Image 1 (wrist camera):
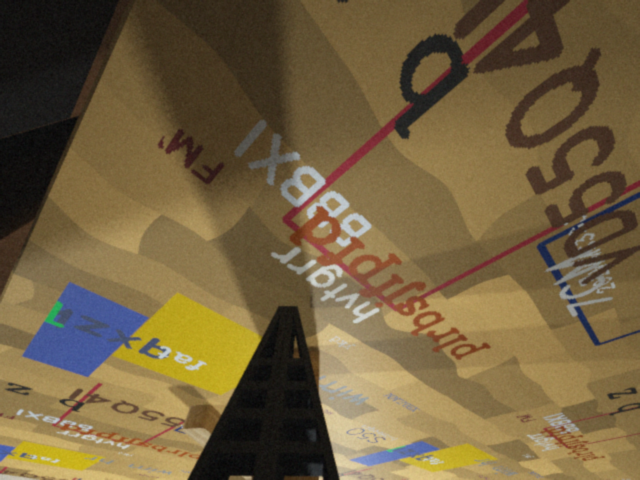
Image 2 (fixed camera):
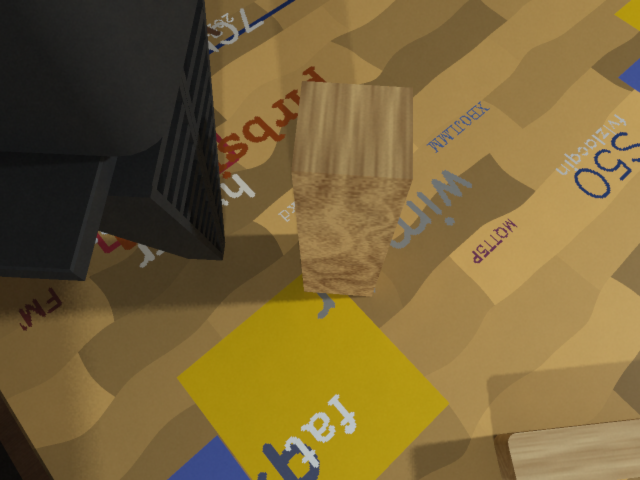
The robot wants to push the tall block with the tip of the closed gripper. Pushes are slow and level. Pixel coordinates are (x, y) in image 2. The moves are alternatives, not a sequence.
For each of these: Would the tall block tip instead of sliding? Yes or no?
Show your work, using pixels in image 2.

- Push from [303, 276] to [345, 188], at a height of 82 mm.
Center of mass: [345, 214]
The push is 82 mm up, and the edge of the base is 18 mm past the center of mass.
Tipping takes table friction over about 0.2, and most tables have more.
Answer: Yes

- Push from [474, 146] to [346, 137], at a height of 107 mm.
Center of mass: [345, 214]
The push is 107 mm up, and the edge of the base is 16 mm past the center of mass.
Tipping takes table friction over about 0.1, and most tables have more.
Answer: Yes
